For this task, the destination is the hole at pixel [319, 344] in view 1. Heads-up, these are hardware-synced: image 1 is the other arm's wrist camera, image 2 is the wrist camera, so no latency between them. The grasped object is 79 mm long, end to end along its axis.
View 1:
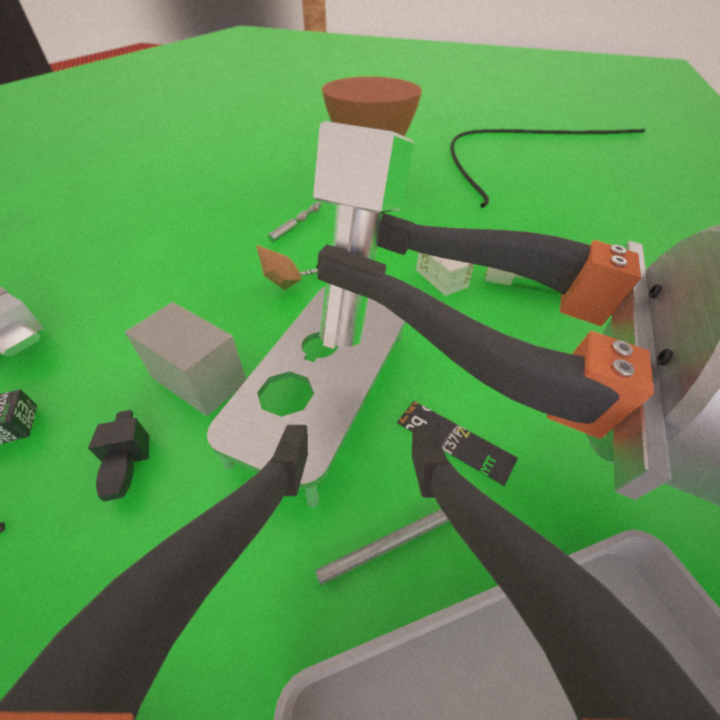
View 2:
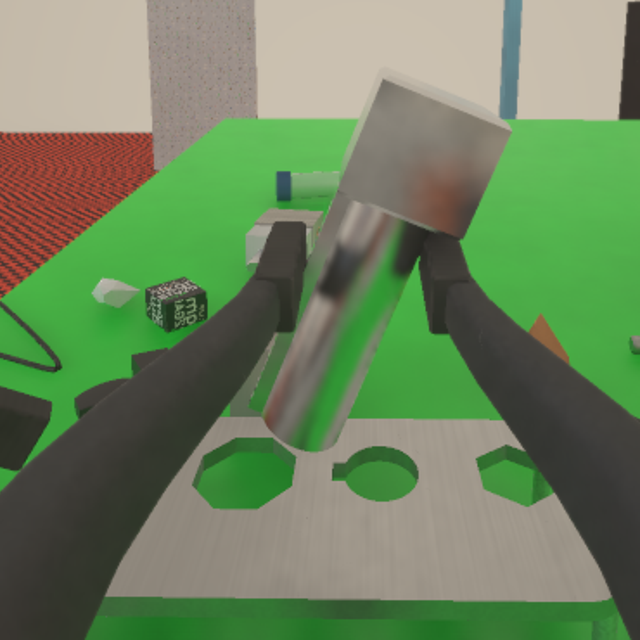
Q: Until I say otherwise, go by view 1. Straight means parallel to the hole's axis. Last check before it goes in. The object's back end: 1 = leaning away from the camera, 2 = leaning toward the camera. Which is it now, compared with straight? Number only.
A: 1
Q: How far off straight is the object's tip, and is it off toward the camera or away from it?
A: 19°, toward the camera
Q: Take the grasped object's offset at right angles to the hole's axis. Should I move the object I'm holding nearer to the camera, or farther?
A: I should move it farther.
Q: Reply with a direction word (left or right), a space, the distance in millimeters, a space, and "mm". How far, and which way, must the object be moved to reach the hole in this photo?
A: left 10.2 mm
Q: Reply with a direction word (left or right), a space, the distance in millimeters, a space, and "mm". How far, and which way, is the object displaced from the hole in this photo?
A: right 10.2 mm
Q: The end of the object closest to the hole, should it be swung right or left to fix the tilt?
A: It should be swung right.
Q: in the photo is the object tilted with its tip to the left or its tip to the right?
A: left
